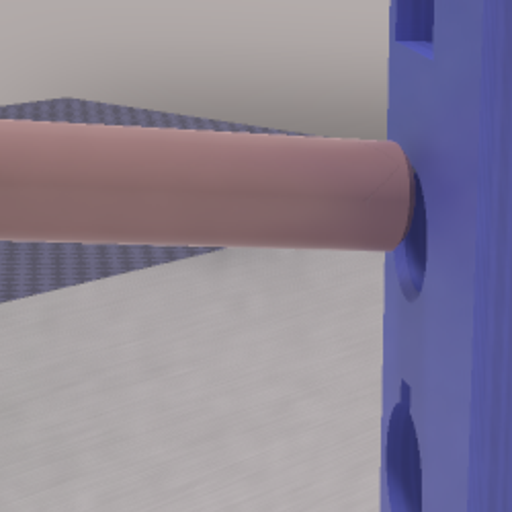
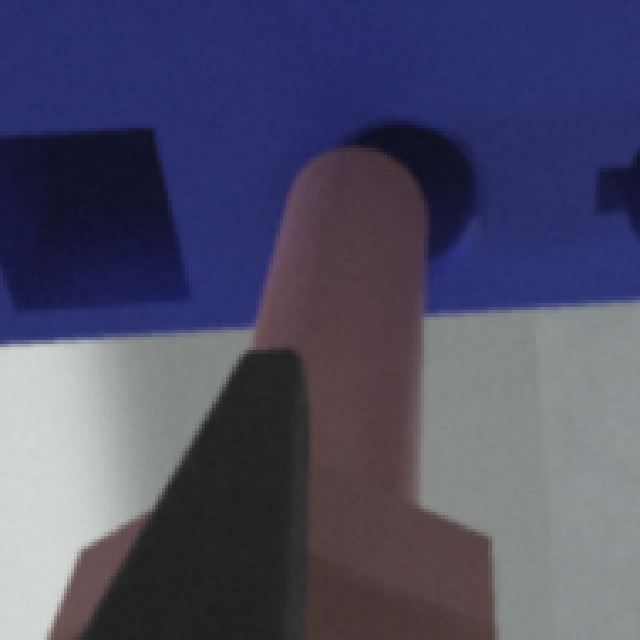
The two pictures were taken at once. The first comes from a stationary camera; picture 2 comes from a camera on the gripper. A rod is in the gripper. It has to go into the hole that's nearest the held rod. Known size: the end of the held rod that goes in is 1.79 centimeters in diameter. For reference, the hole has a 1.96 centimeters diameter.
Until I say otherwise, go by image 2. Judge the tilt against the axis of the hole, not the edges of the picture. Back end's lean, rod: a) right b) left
b

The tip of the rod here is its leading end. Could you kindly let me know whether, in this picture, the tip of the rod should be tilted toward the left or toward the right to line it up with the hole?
The tip should be tilted toward the left.

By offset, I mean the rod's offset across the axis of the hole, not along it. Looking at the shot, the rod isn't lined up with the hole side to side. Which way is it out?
Left

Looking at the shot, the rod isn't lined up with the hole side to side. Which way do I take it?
Right

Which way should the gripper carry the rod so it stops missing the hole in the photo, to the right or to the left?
It should carry it to the right.

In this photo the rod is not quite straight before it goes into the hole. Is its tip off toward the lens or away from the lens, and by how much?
Away from the lens, 5.9°

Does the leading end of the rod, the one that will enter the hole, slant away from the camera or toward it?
away

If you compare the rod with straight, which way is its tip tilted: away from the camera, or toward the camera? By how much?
Away from the camera, 5.9 degrees
